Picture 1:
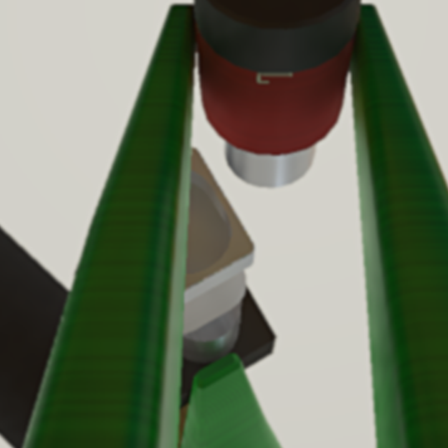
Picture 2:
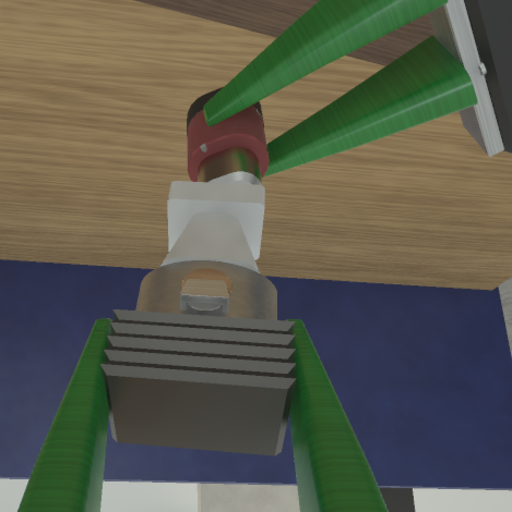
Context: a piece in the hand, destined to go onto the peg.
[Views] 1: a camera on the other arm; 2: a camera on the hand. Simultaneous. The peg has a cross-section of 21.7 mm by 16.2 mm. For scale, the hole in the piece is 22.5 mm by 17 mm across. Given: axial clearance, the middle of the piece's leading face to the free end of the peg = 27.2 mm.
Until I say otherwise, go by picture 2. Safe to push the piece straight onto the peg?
No. Swing the piece's tail end 6° right, pivoting on its leading end. Turn it 23° counterclockwise, as seen from its tail end. Move the piece 4.5 mm right and 16.0 mm to the far side. Then push it straight on.
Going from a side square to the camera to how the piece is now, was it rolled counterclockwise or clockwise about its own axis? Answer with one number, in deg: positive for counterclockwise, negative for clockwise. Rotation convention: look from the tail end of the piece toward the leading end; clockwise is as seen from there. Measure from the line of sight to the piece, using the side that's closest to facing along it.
3
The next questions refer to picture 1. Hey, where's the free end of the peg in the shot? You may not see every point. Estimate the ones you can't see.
(266,138)
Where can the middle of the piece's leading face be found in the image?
(181,219)
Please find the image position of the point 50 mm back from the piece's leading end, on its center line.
(186,292)
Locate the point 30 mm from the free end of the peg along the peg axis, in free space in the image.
(263,214)
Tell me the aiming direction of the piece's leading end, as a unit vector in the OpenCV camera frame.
[0.04, -0.53, -0.84]
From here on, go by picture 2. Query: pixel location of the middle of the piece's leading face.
(216,211)
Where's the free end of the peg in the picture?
(230,198)
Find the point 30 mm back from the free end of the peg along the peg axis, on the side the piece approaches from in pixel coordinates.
(235,259)
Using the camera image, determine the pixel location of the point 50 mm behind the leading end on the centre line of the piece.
(202,347)
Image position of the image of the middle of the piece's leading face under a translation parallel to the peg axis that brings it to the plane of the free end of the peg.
(213,158)
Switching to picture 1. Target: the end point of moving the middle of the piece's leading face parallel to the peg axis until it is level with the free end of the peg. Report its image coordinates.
(174,151)
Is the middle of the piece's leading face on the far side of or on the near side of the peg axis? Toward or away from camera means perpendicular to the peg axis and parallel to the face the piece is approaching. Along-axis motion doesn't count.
Near side
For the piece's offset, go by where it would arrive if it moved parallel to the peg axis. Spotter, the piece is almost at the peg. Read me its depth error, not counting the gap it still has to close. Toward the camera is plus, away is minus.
+1.9 mm
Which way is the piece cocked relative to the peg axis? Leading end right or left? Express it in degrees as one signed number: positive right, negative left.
1
